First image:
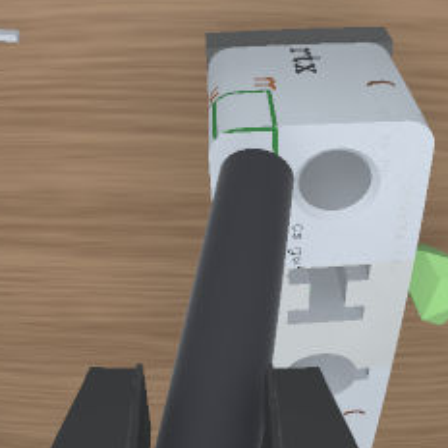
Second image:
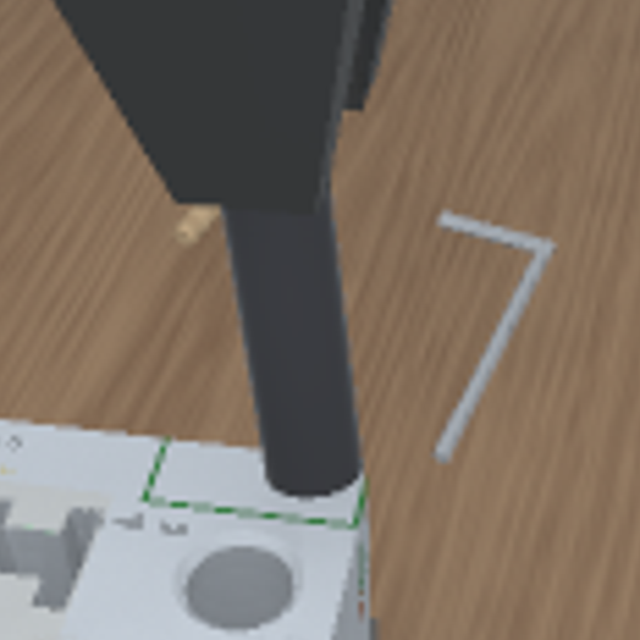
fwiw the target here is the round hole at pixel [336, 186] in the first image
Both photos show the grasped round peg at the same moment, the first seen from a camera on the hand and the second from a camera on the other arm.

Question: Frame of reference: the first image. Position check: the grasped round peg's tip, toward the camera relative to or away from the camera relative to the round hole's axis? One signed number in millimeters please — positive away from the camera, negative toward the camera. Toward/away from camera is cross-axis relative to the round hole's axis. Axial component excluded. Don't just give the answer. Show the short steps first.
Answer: The first image: tip at (256, 177), round hole at (336, 186)
The second image: tip at (314, 469), round hole at (238, 579)
Let g be the gap along the axis, d the offset away from the first image's camera, and s the offset to the right in the first image
s ≈ -13.5 mm
In the first image it looks -4.9 mm out along the axis: 0.61 g + 0.79 d + 0.07 s = -4.9
In the second image it looks 11.4 mm across the axis (right is positive): -0.99 d - 0.15 s = 11.4
Solving: g = 5.8 mm, d = -9.5 mm
Final answer: -9.5

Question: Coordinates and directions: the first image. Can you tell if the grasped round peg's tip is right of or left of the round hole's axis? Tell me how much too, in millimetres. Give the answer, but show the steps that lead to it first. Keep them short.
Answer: Tip at (256, 177), round hole at (336, 186)
Gap along the axis ≈ 5.8 mm
Pushed straight in, it lands at (254, 158)
Its miss has a component of 75.2 px left
Scale that way ≈ 5.57 px/mm
Offset = 75.2 / 5.57 = 13.5 mm
Final answer: Left, 13.5 mm

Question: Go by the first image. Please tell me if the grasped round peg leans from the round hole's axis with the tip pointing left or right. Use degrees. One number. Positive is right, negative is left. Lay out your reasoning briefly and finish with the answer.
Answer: Tip at (256, 177)
30 mm back along its center line: (231, 323)
If it were straight, that would be at (270, 308)
The difference has a component of 43.0 px left
At about 7.35 px/mm, that's 43.0 / 7.35 = 5.9 mm
Its rear end leans asin(5.9 / 30) = 11° that way, so its tip points right
Final answer: 11

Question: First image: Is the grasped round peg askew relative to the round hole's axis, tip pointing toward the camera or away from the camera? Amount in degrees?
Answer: Toward, 5°
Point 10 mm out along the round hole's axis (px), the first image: (345, 220)
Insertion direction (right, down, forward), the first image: [0.00, -0.61, 0.79]
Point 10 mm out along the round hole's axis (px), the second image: (232, 526)
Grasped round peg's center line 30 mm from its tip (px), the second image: (283, 254)
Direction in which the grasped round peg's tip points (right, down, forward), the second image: [0.11, 0.76, 0.64]
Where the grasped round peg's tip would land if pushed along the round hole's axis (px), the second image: (316, 500)

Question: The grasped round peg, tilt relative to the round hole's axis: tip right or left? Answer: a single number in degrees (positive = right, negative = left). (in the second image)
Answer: 3

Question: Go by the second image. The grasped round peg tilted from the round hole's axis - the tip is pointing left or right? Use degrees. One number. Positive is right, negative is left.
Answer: 3
